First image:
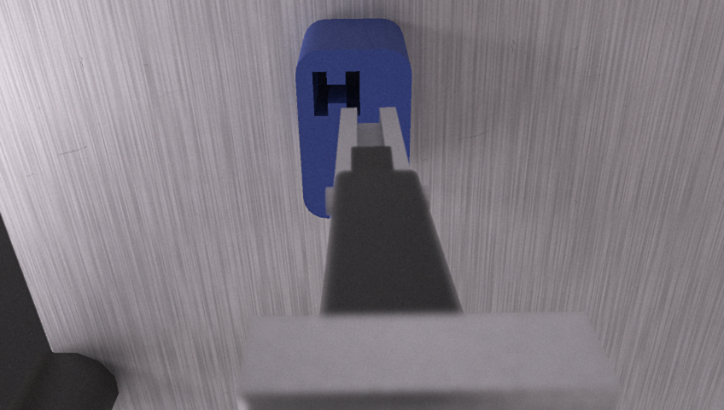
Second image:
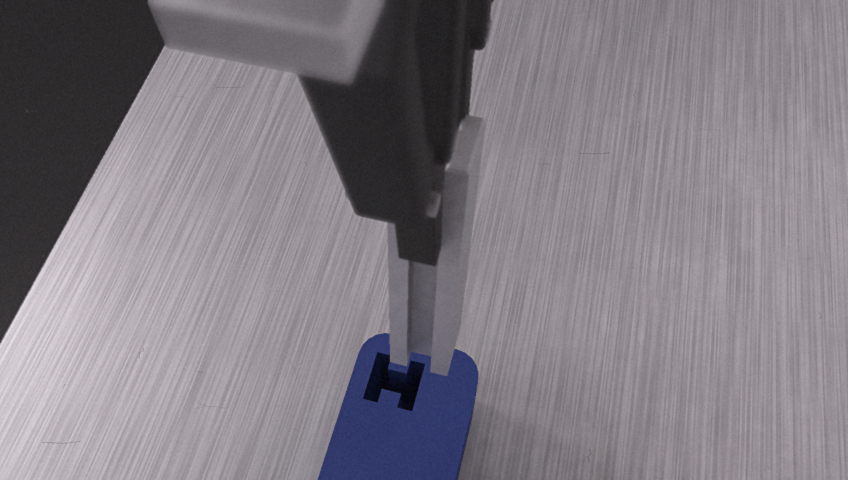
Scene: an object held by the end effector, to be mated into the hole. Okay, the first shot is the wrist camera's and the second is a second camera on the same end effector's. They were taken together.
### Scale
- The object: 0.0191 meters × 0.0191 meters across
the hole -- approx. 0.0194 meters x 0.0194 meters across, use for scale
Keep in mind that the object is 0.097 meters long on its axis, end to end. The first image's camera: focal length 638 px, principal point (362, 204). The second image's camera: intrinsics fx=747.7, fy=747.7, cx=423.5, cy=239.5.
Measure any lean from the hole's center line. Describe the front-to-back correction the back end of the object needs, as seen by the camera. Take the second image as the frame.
Leaning toward the camera
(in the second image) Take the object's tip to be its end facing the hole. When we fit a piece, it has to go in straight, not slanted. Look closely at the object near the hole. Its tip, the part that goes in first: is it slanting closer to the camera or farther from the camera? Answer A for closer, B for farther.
A
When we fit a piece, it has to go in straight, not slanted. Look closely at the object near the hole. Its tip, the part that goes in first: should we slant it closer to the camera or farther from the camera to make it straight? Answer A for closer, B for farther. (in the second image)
B
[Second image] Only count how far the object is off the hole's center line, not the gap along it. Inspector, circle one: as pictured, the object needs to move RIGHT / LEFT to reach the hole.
Left
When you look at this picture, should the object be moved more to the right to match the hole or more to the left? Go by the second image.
left
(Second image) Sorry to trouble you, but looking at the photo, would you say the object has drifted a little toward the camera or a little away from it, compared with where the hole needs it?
toward
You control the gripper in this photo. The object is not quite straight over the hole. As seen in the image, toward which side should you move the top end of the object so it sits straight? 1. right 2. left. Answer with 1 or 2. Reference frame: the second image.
2
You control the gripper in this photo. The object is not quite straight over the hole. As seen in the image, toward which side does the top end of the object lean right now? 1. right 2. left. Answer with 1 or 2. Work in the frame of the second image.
1
